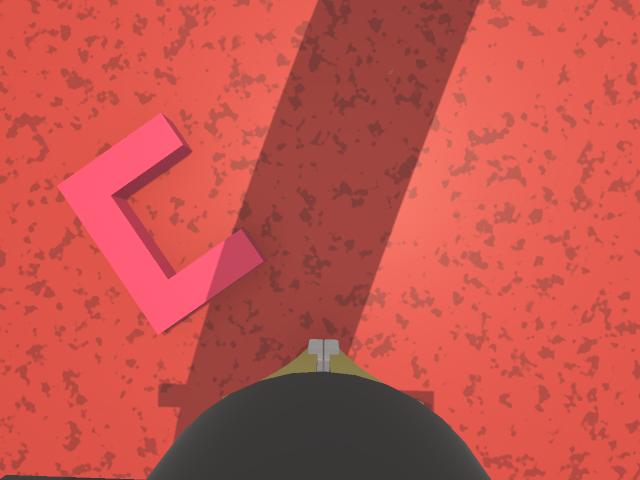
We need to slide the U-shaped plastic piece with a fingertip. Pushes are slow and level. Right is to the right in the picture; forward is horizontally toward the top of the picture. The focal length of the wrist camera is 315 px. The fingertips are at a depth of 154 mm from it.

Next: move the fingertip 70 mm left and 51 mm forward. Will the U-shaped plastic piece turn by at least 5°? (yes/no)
no

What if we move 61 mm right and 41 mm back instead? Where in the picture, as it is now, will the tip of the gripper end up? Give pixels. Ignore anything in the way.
[448, 442]
